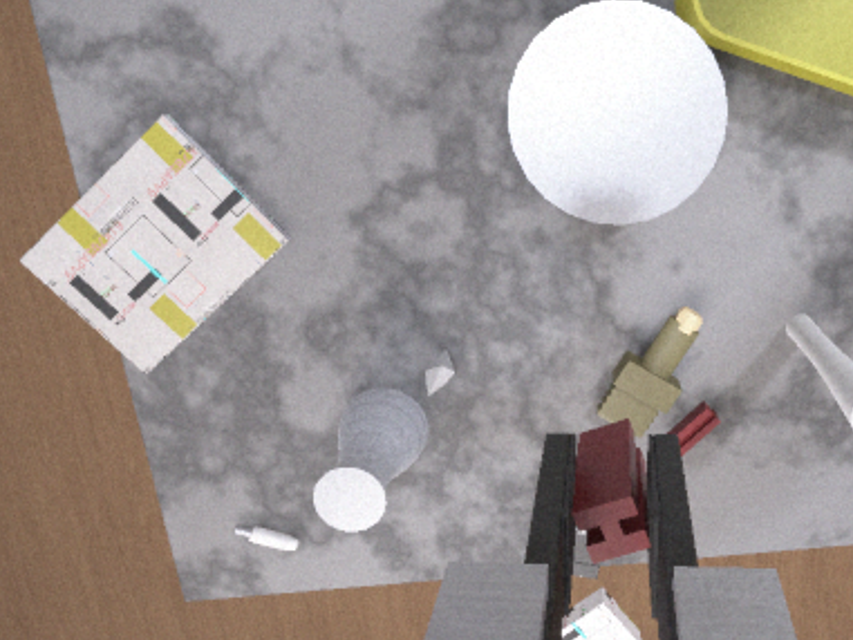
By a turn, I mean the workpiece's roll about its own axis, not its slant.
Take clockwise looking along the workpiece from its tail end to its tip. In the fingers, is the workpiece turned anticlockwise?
yes
